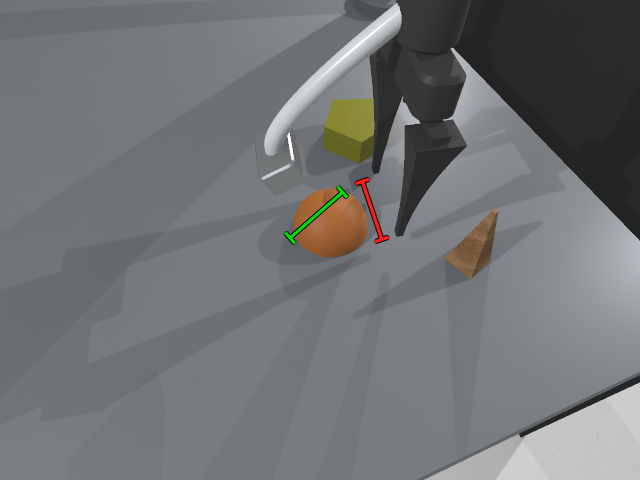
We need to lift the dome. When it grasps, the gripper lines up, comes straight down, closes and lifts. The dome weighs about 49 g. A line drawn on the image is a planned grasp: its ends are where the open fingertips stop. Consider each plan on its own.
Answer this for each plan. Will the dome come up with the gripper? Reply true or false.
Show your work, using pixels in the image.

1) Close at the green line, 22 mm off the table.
Open fingertips: (290, 237) and (342, 192)
Way in: a finger hits the dome at (344, 192).
Answer: false

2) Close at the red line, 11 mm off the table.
Open fingertips: (362, 181) and (381, 239)
Way in: clear.
Between the pads: nothing. They close 4 mm to the side of it.
Answer: false
